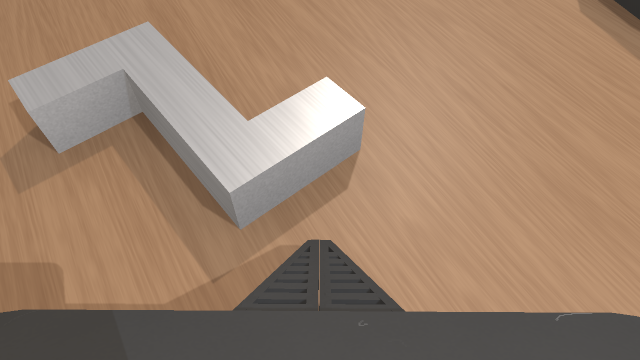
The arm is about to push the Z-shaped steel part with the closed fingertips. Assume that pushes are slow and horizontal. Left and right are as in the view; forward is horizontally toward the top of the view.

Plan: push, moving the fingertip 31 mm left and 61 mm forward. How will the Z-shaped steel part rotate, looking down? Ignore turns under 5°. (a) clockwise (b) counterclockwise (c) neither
b

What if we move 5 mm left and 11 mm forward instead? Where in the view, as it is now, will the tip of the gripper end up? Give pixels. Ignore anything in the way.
(307, 226)

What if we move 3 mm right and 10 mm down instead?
(325, 263)

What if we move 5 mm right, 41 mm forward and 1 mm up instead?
(332, 163)

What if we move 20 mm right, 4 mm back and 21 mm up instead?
(380, 233)

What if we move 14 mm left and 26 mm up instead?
(275, 214)

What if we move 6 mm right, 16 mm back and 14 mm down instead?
(334, 305)
